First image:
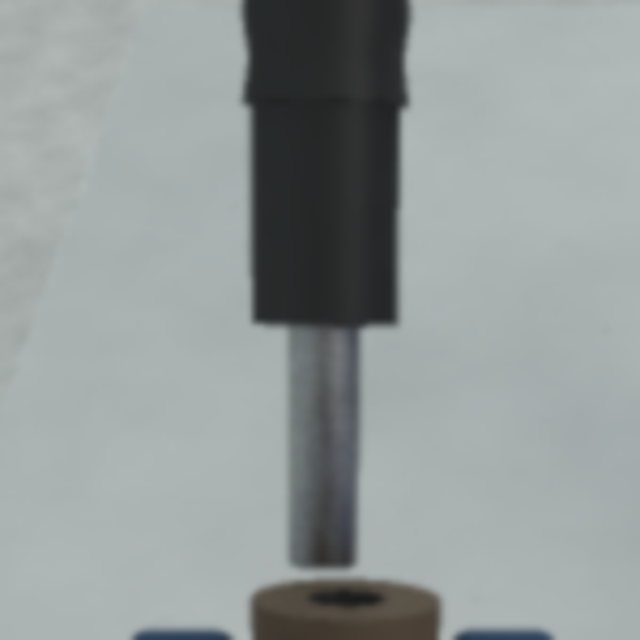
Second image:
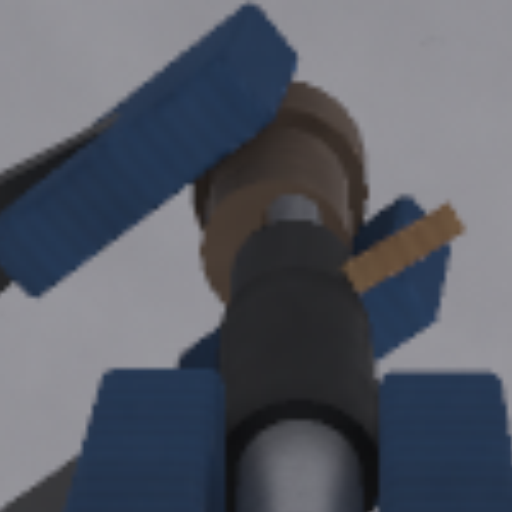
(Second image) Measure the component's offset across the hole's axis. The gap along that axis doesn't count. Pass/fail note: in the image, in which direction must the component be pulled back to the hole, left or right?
Left
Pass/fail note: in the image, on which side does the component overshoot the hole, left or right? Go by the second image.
Right
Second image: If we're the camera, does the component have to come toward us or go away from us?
away from us
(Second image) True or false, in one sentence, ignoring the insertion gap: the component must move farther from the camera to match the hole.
True, it must move farther from the camera.
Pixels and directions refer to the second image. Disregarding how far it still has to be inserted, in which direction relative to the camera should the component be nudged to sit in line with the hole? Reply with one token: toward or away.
away
